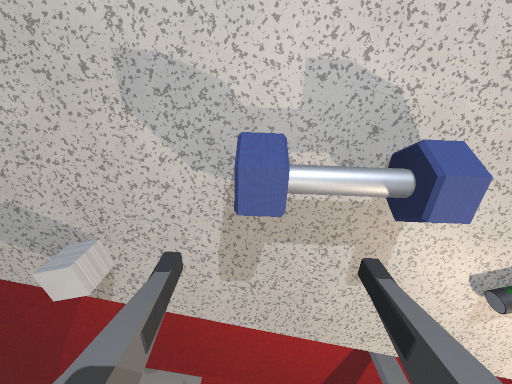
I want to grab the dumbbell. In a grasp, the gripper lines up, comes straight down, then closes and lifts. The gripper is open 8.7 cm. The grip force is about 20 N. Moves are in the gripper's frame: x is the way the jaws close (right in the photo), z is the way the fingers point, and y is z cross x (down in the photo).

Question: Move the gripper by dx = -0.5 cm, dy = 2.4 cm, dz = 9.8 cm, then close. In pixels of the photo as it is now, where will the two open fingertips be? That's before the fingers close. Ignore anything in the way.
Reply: (211, 209) and (304, 212)

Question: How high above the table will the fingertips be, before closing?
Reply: 1.7 cm

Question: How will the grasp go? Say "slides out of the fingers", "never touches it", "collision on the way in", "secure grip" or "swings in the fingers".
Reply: slides out of the fingers

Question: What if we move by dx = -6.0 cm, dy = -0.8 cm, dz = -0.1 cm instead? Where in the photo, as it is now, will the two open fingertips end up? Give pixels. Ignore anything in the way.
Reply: (52, 243) and (237, 249)

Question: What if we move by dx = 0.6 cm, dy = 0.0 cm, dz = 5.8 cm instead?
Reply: (214, 206) and (333, 210)

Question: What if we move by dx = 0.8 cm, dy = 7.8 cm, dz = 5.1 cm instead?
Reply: (219, 293) and (322, 296)

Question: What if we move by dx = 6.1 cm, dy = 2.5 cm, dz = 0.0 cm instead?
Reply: (301, 300) and (461, 305)

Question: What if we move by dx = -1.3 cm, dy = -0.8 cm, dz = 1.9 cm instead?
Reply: (168, 224) and (325, 230)

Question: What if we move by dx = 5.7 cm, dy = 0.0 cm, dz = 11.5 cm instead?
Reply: (278, 181) and (368, 184)

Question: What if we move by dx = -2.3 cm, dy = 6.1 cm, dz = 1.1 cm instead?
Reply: (161, 322) and (295, 326)

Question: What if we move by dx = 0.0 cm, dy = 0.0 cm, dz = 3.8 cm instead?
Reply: (200, 220) and (334, 224)
